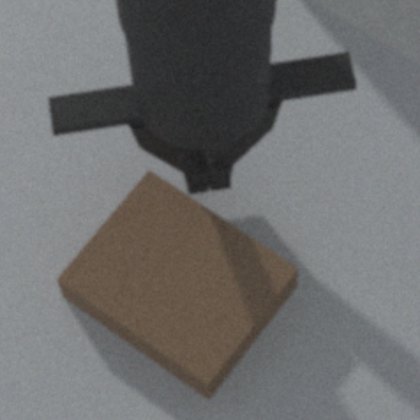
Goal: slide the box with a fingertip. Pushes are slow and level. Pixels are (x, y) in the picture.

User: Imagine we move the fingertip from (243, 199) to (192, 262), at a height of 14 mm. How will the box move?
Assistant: It slides along with almost no turn.

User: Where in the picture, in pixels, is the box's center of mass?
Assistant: (178, 282)

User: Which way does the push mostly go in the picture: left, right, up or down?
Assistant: down
